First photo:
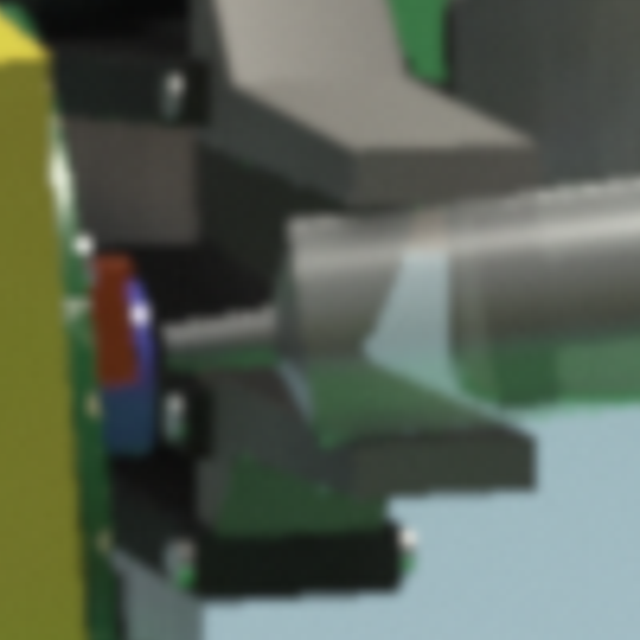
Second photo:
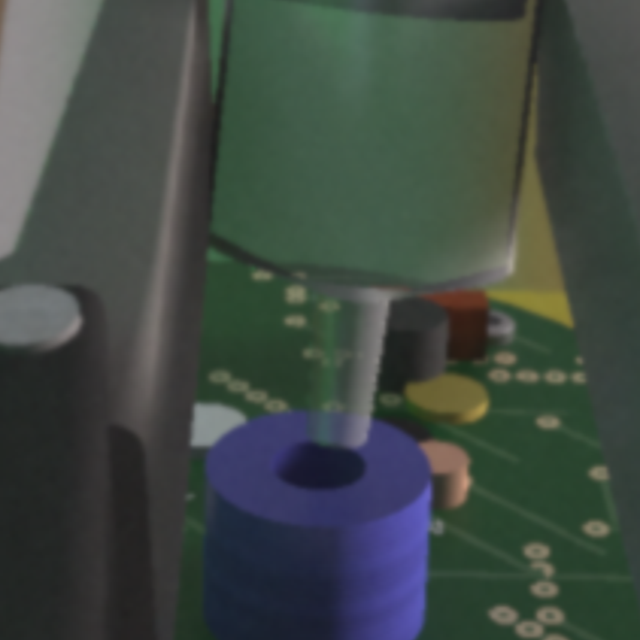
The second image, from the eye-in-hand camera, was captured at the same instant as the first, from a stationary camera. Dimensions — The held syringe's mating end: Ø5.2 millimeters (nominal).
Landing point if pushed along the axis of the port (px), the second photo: [334, 474]
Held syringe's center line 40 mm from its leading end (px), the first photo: [582, 300]
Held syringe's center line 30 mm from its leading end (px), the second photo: [382, 10]
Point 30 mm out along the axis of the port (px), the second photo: [333, 60]
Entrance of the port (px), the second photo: [318, 465]
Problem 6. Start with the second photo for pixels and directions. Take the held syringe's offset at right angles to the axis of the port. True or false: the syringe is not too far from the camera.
True
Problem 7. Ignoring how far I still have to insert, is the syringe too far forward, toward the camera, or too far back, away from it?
It's too far forward.
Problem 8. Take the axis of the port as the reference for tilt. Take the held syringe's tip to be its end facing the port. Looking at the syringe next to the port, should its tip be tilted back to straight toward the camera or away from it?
Its tip should be tilted back away from the camera.
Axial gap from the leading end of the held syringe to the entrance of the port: 2.9 mm
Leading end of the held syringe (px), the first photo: [167, 350]
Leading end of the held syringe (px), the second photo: [336, 437]
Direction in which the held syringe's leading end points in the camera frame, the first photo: [-0.99, 0.12, -0.02]
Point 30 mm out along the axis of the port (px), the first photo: [449, 342]
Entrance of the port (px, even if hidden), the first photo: [140, 366]
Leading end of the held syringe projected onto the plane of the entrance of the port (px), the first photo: [137, 352]
